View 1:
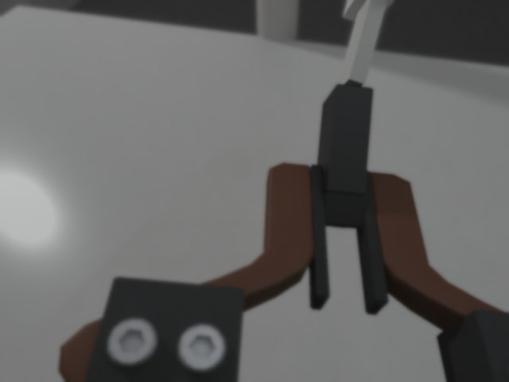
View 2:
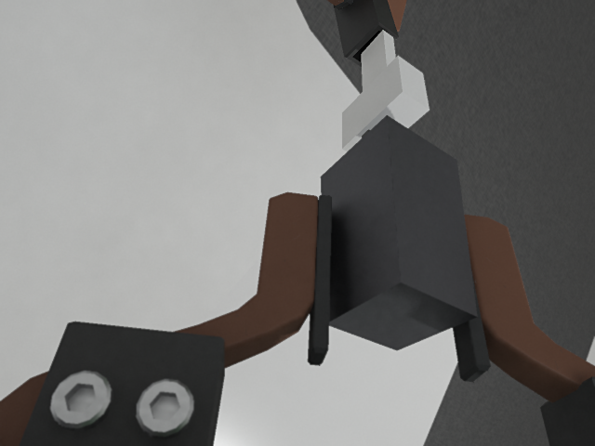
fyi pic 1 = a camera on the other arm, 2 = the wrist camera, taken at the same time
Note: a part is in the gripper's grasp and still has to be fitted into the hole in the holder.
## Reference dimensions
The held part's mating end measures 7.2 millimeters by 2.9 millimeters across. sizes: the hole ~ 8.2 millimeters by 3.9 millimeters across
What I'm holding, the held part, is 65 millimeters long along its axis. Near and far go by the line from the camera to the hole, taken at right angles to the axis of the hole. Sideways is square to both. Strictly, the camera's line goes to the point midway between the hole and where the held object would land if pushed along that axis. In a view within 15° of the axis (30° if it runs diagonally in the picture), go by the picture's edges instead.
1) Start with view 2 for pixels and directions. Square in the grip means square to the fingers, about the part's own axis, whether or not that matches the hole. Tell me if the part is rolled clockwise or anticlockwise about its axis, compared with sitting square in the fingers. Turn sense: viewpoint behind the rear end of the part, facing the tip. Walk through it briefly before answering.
Across its tip, its midline runs from x=366, y=57 to x=388, y=32
Square in the fingers, that would run from x=372, y=59 to x=381, y=29
So it's rolled about 27° clockwise
So: clockwise
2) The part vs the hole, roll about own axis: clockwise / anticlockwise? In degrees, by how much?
anticlockwise, 4°
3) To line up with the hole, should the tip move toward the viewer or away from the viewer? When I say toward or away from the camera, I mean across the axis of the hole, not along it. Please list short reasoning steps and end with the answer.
View 2: tip at x=376, y=45, hole at x=371, y=48
View 1: tip at x=349, y=88, hole at x=346, y=95
Let g be the gap along the axis, d the offset away from view 2's camera, and s the offset to the right in view 2
s ≈ 1.3 mm
In view 2 it looks -0.2 mm out along the axis: 0.63 g + 0.77 d - 0.01 s = -0.2
In view 1 it looks 1.2 mm out along the axis: 0.94 g - 0.1 d + 0.32 s = 1.2
Solving: g = 0.7 mm, d = -0.9 mm
So: away
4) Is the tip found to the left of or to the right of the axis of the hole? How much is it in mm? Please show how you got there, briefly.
Tip at x=376, y=45, hole at x=371, y=48
Gap along the axis ≈ 0.8 mm
Pushed straight in, it lands at x=376, y=43
Its miss has a component of 6.0 px to the right
Scale that way ≈ 4.72 px/mm
Offset = 6.0 / 4.72 = 1.3 mm
So: right, 1.3 mm
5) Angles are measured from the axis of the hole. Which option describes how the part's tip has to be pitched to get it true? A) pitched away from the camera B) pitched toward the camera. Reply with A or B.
B
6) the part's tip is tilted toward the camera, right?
no
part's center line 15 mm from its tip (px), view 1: x=370, y=11
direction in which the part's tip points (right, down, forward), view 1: [-0.28, 0.96, -0.10]
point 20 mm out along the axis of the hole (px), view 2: x=388, y=113
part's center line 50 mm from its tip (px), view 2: x=391, y=227
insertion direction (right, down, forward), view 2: [-0.08, -0.84, 0.53]
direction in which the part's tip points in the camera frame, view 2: [0.06, -0.79, 0.61]
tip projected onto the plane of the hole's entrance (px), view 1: x=349, y=92
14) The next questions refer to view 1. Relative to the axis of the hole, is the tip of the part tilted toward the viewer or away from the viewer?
toward
